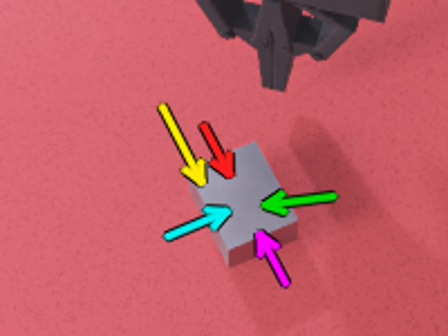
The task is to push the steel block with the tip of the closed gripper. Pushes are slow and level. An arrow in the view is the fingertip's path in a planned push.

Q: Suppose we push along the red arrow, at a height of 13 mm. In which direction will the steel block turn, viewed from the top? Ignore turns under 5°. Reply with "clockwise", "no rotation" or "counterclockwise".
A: no rotation

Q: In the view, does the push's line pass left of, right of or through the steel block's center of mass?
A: Through it

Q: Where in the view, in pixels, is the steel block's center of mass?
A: [242, 204]

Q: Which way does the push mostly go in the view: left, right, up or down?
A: down
